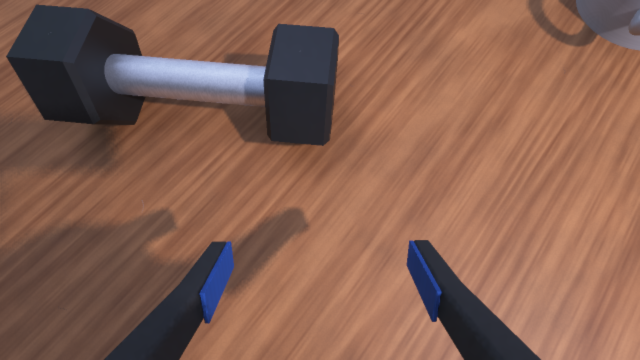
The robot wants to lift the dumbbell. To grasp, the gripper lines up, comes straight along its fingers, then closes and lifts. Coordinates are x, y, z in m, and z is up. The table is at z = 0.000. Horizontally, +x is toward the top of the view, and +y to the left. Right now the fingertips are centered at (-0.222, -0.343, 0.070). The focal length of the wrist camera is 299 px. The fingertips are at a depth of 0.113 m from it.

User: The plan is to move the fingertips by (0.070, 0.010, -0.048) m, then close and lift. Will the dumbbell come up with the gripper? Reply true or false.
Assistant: false

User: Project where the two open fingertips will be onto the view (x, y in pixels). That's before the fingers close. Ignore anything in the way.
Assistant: (249, 144) and (357, 143)

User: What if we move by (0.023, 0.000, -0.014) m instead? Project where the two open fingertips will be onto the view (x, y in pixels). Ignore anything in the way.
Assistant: (247, 205) and (394, 204)

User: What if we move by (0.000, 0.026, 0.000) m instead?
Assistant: (163, 254) and (337, 252)

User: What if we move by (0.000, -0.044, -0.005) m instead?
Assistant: (347, 255) and (515, 254)

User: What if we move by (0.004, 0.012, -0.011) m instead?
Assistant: (211, 248) and (369, 247)

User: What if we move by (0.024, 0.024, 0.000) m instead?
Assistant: (178, 194) and (341, 193)

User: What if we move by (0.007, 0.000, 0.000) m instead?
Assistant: (234, 235) and (405, 234)

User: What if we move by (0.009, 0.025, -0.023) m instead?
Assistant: (194, 239) and (337, 238)

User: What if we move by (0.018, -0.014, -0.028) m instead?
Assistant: (280, 222) and (416, 221)
